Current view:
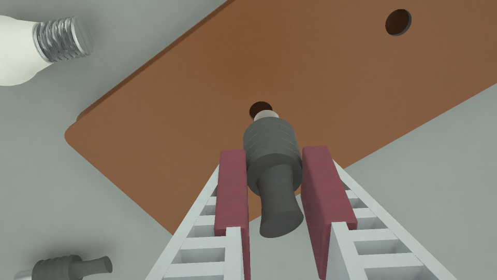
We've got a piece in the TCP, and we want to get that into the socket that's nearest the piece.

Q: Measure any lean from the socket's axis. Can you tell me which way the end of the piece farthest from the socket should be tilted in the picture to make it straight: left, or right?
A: Right

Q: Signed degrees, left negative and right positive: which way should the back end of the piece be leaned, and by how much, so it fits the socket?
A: +2°

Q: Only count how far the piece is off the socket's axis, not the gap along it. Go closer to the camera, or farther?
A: Farther.

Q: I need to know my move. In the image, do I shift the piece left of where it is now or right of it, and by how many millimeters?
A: Left of it, 1 mm

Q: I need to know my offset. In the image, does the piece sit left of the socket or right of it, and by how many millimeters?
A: Right of it, 1 mm

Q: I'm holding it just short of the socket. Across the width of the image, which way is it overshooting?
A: To the right.
